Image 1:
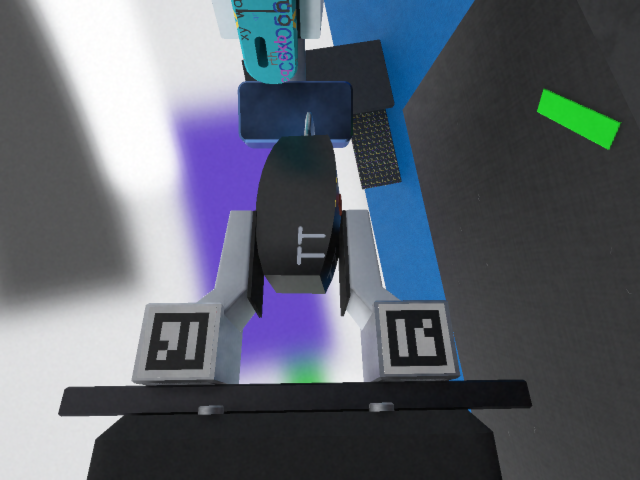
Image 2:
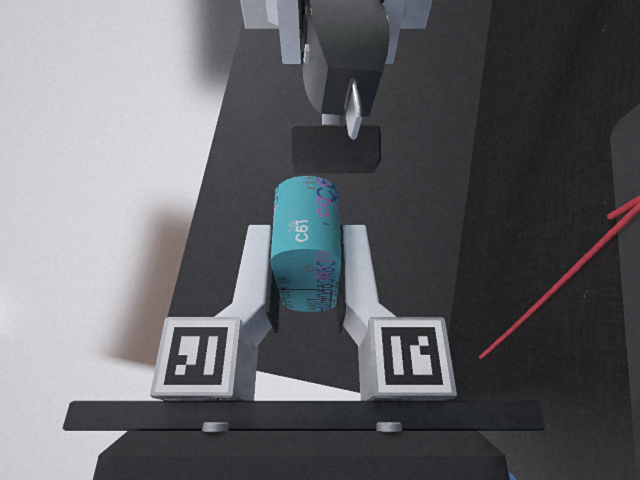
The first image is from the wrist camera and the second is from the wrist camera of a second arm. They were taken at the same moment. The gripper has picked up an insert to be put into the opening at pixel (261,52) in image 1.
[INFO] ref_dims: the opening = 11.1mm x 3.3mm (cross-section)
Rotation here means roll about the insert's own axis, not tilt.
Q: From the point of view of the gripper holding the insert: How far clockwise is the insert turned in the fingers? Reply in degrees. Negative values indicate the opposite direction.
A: -7
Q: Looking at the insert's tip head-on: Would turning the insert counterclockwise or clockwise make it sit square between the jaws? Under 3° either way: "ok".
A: counterclockwise
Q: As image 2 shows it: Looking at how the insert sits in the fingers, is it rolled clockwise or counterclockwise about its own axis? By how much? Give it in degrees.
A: clockwise, 7°
